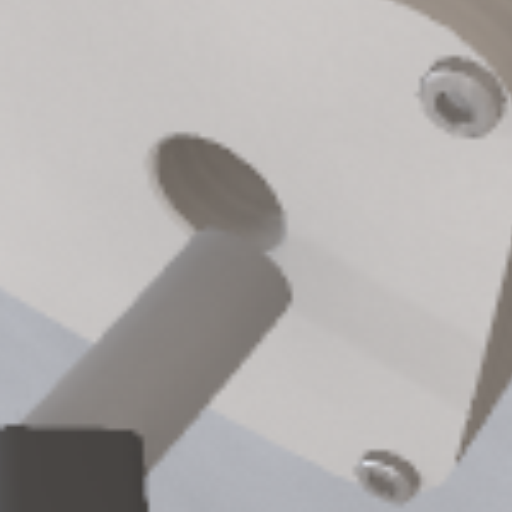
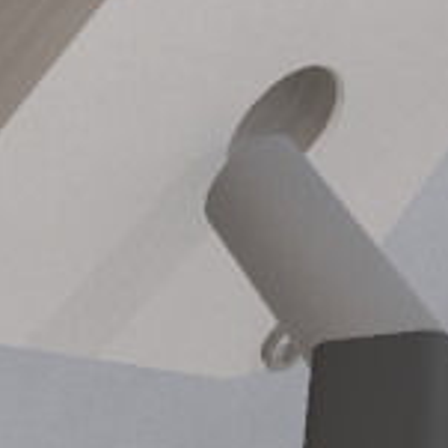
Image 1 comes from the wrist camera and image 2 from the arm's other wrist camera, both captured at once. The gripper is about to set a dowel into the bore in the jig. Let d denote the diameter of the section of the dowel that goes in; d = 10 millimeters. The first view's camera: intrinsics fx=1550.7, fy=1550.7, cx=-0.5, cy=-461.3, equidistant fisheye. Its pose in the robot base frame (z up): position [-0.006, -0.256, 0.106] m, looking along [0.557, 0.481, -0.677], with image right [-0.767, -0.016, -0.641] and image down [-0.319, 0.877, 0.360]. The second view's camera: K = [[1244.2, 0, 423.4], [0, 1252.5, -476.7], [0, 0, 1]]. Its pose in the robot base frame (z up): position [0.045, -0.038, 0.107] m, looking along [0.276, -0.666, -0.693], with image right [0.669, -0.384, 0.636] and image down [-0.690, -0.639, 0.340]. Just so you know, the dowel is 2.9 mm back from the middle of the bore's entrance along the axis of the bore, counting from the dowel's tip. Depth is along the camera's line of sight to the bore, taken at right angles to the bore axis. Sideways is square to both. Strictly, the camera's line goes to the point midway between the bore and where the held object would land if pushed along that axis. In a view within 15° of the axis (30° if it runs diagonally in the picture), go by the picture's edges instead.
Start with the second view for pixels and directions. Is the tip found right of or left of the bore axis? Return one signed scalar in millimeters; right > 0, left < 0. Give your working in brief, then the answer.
Tip at [251, 181], bore at [286, 128]
Gap along the axis ≈ 2.9 mm
Pushed straight in, it lands at [235, 159]
Its miss has a component of 60.3 px left
Scale that way ≈ 11.28 px/mm
Offset = 60.3 / 11.28 = 5.3 mm
=> -5.3
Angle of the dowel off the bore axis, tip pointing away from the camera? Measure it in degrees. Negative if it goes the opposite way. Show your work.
Tip at [251, 181]
10 mm back along its center line: [311, 261]
If it were straight, that would be at [313, 261]
The difference has a component of 1.4 px closer to the camera
At about 5.72 px/mm, that's 1.4 / 5.72 = 0.2 mm
Its back end leans asin(0.2 / 10) = 1° that way, so its tip points farther from the camera
=> 1
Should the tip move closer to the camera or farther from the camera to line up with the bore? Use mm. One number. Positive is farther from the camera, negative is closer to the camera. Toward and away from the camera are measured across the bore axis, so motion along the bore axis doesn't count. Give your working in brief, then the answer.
The second view: tip at [251, 181], bore at [286, 128]
The first view: tip at [239, 273], bore at [215, 199]
Let g be the gap along the axis, d the offset away from the second view's camera, and s the offset to the right in the second view
s ≈ -5.3 mm
In the second view it looks 1.1 mm out along the axis: 0.84 g + 0.54 d + 0.01 s = 1.1
In the first view it looks 3.3 mm out along the axis: 0.84 g - 0.54 d + 0.09 s = 3.3
Solving: g = 2.9 mm, d = -2.4 mm
=> 2.4
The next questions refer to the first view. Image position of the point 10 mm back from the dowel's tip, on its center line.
[168, 355]
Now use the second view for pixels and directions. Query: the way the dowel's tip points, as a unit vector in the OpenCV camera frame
[-0.62, -0.33, 0.71]
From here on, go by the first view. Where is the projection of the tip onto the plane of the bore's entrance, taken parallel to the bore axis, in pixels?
[259, 250]
